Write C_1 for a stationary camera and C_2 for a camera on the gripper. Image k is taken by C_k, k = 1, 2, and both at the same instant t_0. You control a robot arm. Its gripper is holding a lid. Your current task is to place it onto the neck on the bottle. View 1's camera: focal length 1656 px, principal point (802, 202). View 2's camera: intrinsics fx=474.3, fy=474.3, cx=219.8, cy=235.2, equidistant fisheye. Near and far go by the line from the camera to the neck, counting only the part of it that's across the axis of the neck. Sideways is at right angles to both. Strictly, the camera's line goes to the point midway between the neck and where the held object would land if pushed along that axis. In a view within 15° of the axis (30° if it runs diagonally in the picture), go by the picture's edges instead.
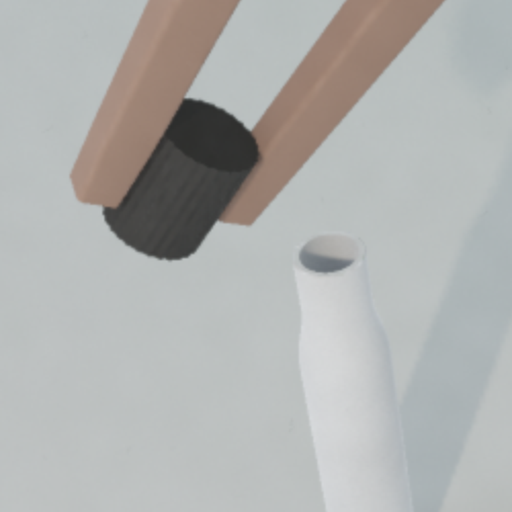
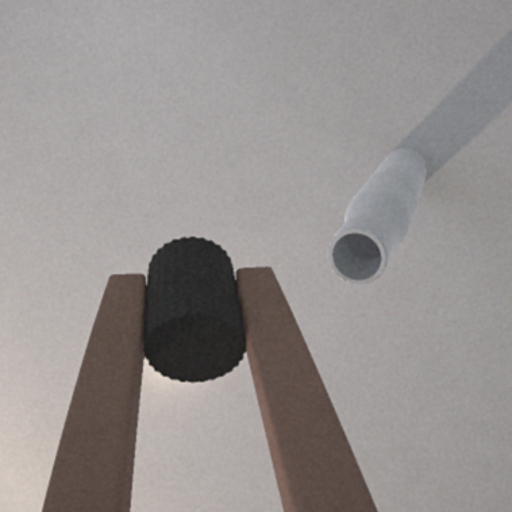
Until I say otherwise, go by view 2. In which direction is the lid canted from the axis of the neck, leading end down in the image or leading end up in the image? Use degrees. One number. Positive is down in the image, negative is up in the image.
-12

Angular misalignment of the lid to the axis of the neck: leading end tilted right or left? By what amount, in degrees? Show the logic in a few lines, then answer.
Leading end at (190, 271)
20 mm back along its center line: (193, 321)
If it were straight, that would be at (149, 303)
The difference has a component of 37.3 px right
At about 3.54 px/mm, that's 37.3 / 3.54 = 10.5 mm
Its back end leans asin(10.5 / 20) = 32° that way, so its leading end points left
=> left, 32°
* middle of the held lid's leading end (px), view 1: (152, 223)
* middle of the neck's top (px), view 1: (329, 253)
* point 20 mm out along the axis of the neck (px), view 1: (319, 193)
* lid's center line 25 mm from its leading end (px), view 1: (200, 149)
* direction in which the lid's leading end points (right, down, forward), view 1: [-0.61, 0.68, 0.41]
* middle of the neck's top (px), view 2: (356, 257)
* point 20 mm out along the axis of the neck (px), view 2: (340, 285)
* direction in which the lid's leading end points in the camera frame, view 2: [-0.08, -0.56, 0.83]
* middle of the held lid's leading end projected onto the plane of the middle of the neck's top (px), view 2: (235, 238)
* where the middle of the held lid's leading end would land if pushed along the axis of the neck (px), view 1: (173, 310)

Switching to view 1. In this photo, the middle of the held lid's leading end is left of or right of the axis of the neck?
left

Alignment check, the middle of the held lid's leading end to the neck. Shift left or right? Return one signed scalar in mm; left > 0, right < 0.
-39.2
